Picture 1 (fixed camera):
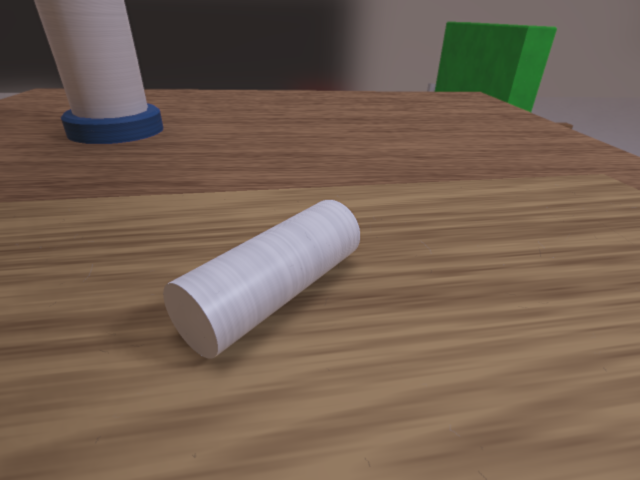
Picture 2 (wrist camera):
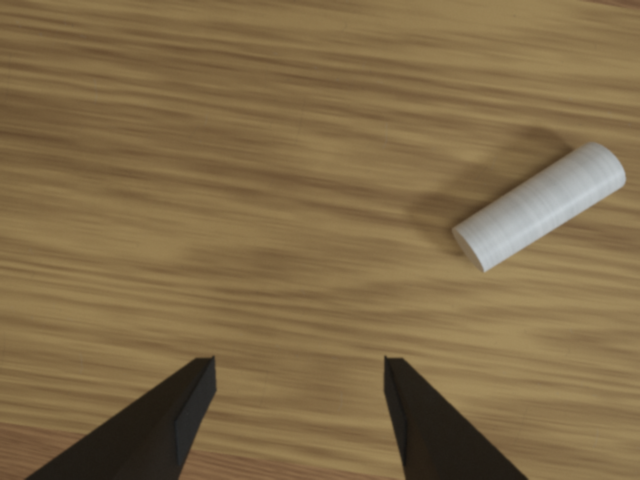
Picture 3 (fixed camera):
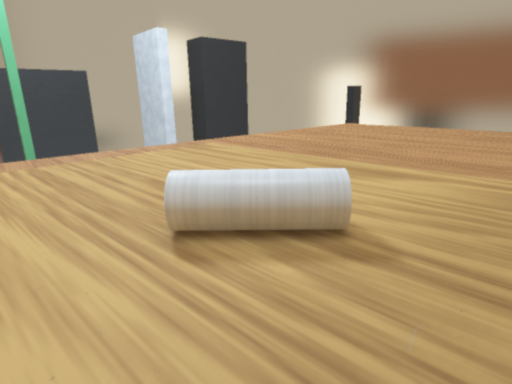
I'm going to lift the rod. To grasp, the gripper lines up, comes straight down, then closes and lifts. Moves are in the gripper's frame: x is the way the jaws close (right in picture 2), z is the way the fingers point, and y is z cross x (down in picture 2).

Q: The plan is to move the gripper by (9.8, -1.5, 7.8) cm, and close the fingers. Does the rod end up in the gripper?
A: No.
